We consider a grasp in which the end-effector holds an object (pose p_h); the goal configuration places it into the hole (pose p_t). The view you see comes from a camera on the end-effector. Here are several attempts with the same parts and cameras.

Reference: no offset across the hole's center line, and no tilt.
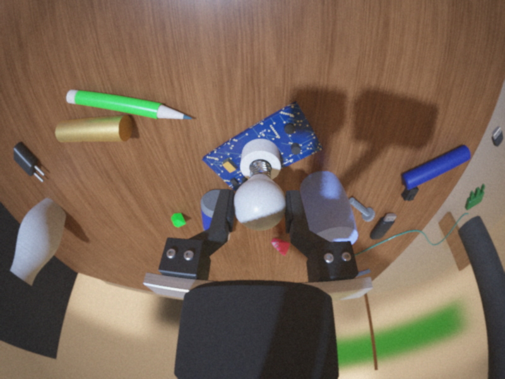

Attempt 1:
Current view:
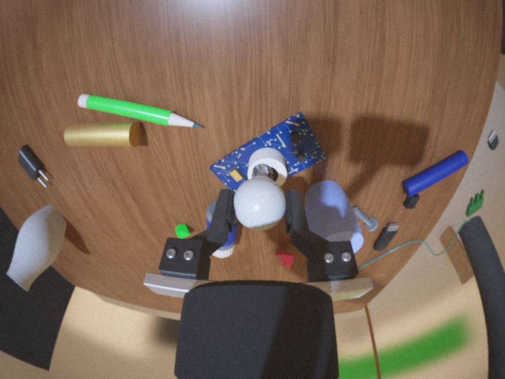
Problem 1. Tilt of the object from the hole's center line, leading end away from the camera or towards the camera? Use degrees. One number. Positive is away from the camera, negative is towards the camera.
0

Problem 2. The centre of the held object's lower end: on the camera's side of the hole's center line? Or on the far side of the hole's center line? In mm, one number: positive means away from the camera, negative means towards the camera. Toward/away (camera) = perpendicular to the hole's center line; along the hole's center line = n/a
-3.5

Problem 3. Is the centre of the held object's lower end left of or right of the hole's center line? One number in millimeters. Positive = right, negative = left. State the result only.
-3.3
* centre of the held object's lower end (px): (262, 171)

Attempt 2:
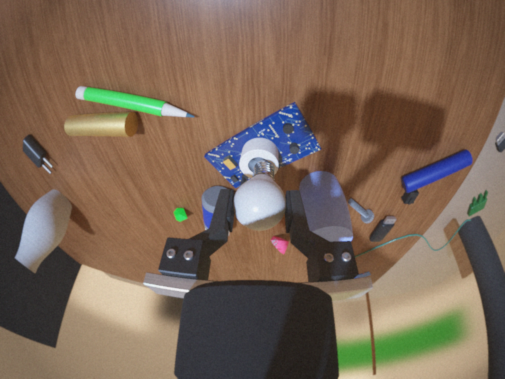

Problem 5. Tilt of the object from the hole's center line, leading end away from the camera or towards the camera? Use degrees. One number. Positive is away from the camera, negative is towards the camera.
0

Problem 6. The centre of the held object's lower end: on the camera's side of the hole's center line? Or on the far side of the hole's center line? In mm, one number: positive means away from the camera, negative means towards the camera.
-1.9

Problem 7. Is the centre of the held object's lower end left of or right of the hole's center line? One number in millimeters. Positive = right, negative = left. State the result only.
3.8
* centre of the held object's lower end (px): (264, 168)
